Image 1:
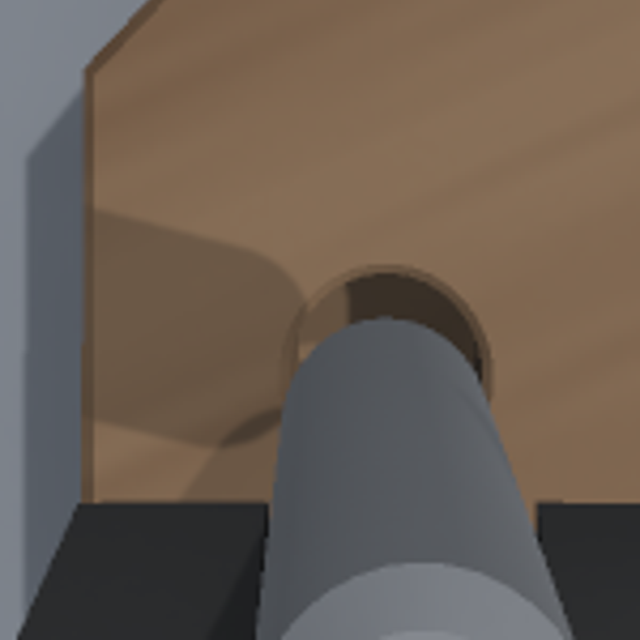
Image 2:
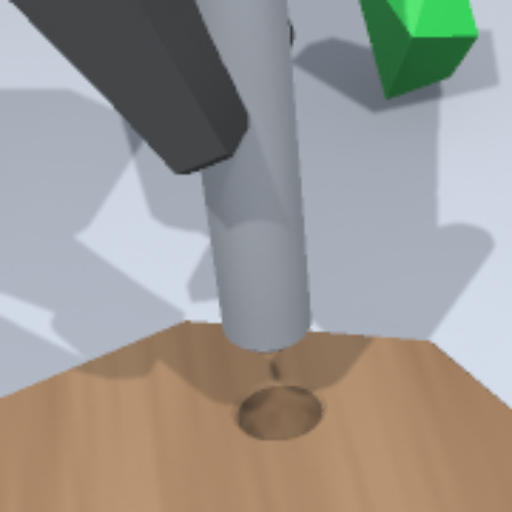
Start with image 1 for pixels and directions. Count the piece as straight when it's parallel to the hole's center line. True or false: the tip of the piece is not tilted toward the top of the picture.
True

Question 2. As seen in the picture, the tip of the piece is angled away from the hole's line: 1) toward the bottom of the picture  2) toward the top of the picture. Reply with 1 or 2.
1

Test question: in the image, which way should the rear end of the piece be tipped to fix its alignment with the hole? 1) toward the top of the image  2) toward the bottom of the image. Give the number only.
2
